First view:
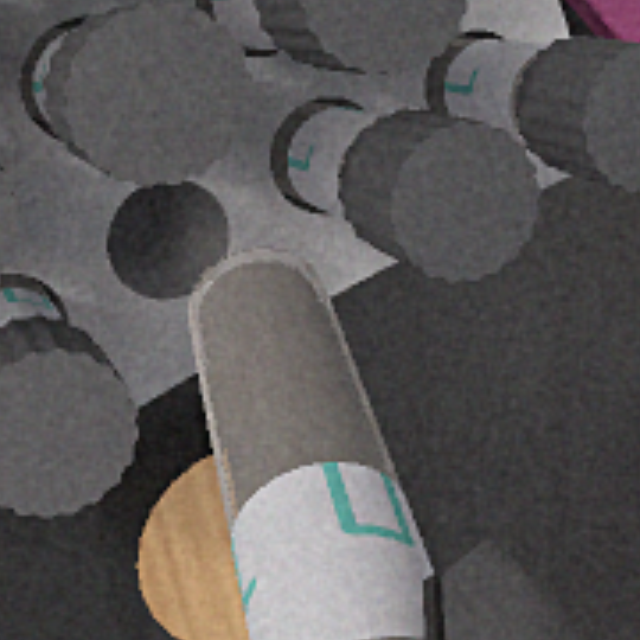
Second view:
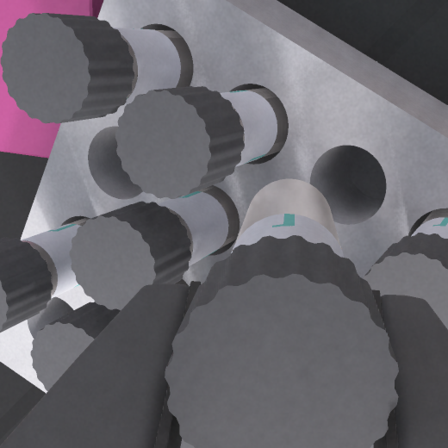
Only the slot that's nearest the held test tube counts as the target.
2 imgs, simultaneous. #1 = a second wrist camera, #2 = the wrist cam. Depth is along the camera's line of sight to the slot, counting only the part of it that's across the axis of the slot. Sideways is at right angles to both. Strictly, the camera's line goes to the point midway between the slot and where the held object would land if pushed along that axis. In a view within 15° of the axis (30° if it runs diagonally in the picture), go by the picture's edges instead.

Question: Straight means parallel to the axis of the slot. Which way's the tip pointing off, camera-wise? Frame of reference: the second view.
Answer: Away from the camera.
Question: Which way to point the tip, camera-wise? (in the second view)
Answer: Toward the camera.
